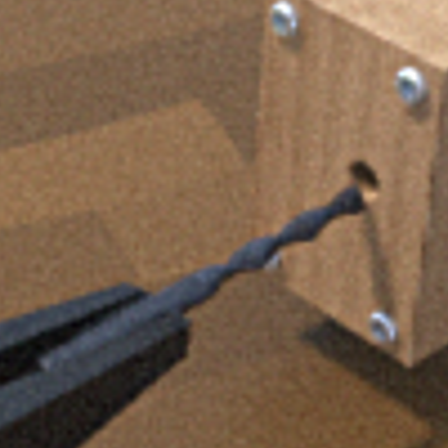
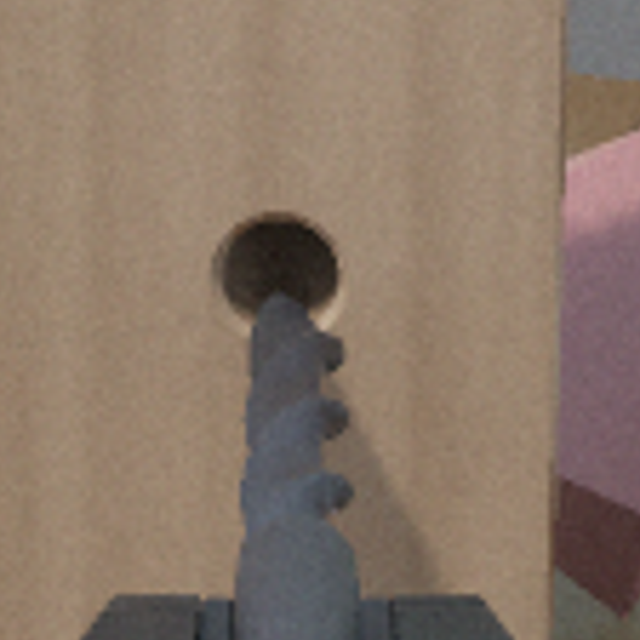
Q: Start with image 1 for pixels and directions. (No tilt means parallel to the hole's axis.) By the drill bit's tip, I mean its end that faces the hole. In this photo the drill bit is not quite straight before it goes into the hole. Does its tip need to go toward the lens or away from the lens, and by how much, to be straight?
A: Toward the lens, 4.0°

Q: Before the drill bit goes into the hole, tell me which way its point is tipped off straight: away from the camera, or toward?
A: Away

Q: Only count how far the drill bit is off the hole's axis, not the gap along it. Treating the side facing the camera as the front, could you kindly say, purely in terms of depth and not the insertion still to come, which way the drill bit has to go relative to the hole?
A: Toward the front

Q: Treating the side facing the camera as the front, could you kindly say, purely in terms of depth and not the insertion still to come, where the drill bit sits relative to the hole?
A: Behind it

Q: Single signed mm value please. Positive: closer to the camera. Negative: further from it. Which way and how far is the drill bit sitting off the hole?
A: -1.0

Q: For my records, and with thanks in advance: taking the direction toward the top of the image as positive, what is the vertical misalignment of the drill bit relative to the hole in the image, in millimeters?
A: -2.2 mm

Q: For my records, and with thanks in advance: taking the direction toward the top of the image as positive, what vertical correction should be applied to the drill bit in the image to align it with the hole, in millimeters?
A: +2.2 mm
